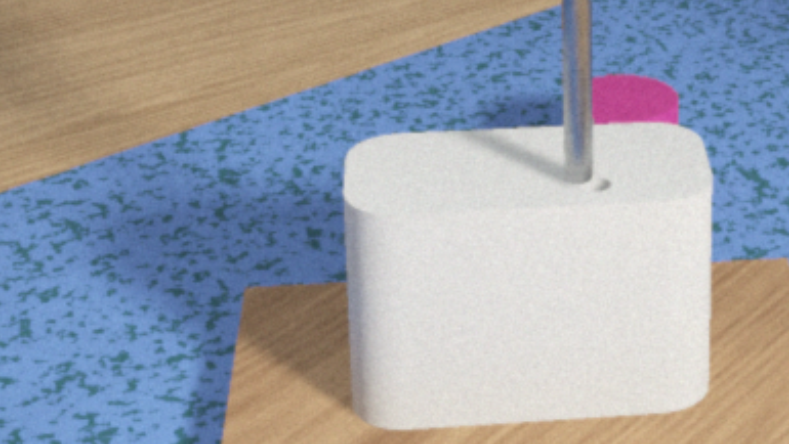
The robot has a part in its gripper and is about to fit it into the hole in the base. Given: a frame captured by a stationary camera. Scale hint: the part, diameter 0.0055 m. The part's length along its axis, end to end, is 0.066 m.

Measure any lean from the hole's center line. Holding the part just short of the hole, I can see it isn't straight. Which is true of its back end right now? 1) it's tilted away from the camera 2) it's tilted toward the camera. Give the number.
2

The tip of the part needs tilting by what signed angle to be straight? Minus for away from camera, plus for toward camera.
+11°

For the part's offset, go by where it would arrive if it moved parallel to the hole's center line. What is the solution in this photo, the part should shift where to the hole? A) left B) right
B

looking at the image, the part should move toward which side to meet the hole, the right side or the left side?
the right side

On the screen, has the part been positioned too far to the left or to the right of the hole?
It has been positioned too far to the left.
